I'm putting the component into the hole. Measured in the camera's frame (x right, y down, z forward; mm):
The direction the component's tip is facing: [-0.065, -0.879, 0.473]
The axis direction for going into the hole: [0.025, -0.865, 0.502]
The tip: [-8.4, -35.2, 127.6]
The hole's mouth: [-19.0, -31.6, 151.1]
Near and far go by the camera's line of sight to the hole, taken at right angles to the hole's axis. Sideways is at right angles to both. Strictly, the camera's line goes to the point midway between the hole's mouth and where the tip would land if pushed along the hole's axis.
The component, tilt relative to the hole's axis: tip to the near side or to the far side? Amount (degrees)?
Near side, 1°
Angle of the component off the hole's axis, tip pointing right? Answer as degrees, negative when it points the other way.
-5
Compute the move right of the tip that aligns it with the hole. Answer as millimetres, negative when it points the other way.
-7.2
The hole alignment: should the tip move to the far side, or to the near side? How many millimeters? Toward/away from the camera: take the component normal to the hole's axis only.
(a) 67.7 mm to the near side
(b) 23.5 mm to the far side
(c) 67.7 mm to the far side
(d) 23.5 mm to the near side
b
